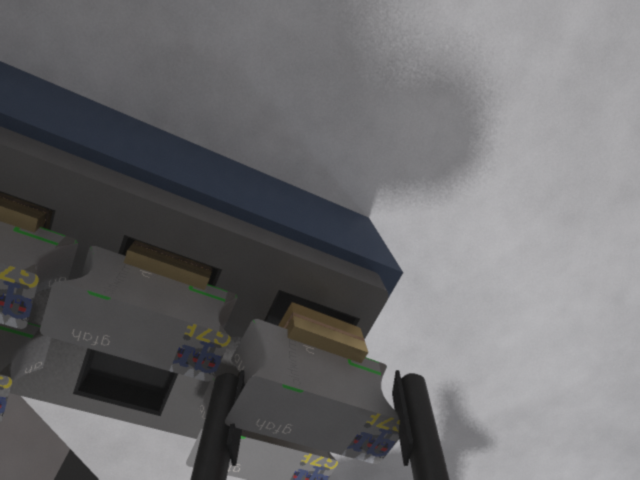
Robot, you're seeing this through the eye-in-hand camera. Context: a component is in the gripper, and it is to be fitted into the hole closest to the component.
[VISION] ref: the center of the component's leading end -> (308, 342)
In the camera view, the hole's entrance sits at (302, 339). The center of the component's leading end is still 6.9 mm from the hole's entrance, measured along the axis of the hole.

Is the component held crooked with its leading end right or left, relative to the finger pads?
Left
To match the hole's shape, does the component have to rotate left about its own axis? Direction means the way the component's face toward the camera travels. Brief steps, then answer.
Across its leading end, its midline runs from (275, 330) to (339, 353)
Matched to the hole, that would run from (275, 332) to (340, 351)
So it's rolled about 3° right
Answer: Yes
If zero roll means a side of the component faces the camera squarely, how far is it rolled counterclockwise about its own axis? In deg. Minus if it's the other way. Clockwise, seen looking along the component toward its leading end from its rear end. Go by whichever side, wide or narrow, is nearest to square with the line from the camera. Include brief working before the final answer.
Across its leading end, its midline runs from (275, 330) to (339, 353)
Square to the camera, that would run from (272, 348) to (344, 336)
So it's rolled about 34° clockwise
Answer: -34
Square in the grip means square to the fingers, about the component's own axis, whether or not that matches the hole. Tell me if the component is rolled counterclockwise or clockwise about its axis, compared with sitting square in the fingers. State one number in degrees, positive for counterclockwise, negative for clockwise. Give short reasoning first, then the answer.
Across its leading end, its midline runs from (275, 330) to (339, 353)
Square in the fingers, that would run from (272, 345) to (344, 339)
So it's rolled about 28° clockwise
Answer: -28
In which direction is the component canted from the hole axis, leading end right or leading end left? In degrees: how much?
Left, 1 degree
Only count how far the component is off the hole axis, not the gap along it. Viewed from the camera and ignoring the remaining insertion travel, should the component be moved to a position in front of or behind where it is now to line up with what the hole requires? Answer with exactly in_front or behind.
behind
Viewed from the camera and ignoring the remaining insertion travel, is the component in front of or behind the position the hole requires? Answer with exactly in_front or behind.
in_front
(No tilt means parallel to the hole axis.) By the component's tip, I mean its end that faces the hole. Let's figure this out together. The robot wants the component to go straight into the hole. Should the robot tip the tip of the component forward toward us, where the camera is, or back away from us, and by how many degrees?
Back away from us, 3 degrees.
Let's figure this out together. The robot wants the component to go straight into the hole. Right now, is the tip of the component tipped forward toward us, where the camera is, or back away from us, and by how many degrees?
Forward toward us, 3 degrees.
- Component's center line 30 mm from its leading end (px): (319, 417)
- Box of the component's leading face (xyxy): [260, 302, 357, 378]
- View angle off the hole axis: 36 degrees
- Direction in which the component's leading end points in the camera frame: [-0.12, -0.43, 0.90]
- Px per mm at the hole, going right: 2.9
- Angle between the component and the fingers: 11 degrees
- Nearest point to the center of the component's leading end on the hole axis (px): (303, 352)
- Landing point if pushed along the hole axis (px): (307, 329)
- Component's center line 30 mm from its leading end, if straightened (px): (317, 413)
